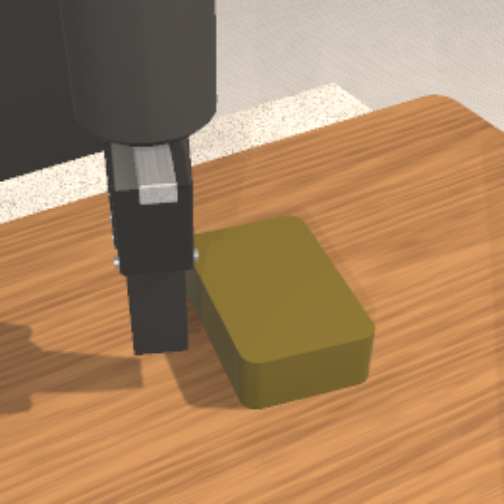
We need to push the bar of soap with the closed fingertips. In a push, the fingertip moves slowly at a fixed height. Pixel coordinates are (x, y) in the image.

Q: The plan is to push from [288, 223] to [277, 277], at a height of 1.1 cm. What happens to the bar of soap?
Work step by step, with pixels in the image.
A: In the image, it goes mostly down.
The center of mass is at [273, 306]. Projected to the push's height, it's at [273, 311].
The push's line passes through the center of mass.
Pushing down, through the center of mass, slides it with almost no turn.
Answer: It slides along with almost no turn.
